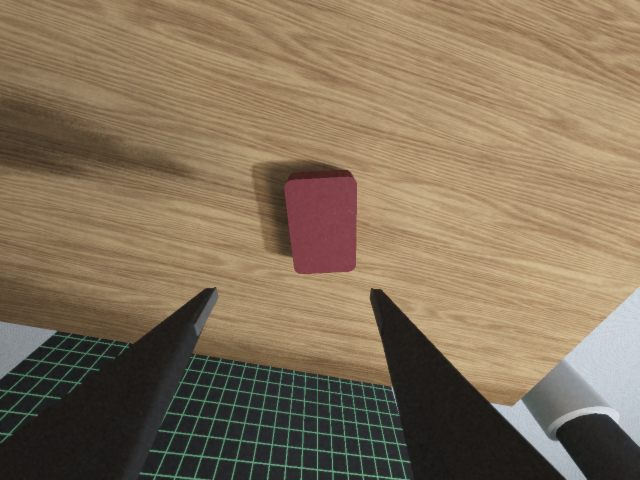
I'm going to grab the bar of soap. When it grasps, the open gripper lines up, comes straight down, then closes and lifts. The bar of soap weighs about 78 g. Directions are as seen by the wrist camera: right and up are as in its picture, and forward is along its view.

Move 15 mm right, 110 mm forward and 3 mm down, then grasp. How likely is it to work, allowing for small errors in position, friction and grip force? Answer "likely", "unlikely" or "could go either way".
unlikely
